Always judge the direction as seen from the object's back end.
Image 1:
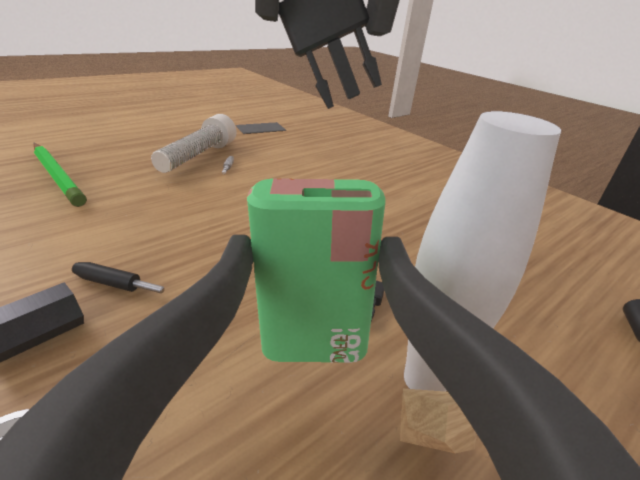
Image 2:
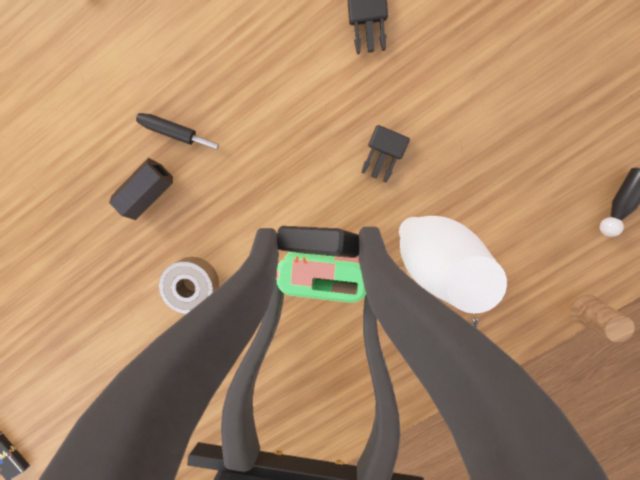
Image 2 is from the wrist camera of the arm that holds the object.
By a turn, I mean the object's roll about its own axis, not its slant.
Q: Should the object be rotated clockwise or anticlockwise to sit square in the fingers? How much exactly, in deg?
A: anticlockwise, 8 degrees
